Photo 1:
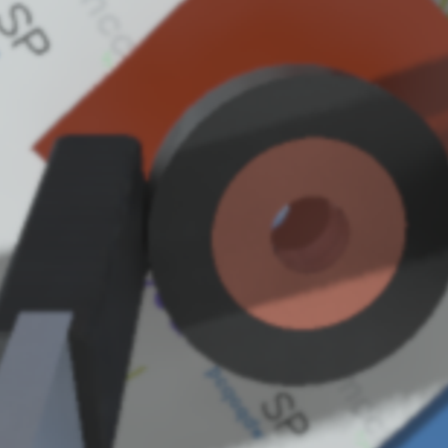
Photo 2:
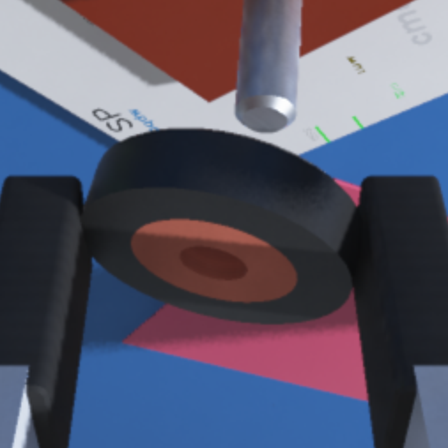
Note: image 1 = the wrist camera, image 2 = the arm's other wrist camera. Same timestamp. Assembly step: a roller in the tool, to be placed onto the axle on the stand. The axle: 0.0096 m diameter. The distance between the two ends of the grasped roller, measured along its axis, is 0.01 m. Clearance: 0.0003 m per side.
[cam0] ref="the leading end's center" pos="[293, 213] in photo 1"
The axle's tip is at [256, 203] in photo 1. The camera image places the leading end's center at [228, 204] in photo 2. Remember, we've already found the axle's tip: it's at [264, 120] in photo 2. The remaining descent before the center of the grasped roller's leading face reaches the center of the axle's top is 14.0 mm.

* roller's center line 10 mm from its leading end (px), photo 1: [310, 235]
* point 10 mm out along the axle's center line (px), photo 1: [258, 222]
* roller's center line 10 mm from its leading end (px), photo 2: [213, 263]
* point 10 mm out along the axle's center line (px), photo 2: [261, 175]
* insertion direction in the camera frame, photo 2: [0.07, -0.89, 0.44]
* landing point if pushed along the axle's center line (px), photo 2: [235, 127]
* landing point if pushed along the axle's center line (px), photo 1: [287, 187]
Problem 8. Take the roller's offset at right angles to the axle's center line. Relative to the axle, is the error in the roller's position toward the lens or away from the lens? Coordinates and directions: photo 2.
Away from the lens
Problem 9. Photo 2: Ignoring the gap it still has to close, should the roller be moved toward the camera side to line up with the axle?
Yes
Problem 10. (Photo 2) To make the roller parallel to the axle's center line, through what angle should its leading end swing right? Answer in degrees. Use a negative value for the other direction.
-9
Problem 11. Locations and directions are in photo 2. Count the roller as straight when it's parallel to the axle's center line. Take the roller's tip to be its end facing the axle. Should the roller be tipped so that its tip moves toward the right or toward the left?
Its tip should move toward the left.
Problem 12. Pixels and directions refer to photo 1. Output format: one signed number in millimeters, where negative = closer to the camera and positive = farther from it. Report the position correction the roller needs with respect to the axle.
2
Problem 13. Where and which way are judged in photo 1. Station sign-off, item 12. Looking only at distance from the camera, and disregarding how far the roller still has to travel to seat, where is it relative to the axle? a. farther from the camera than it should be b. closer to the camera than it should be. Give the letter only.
b
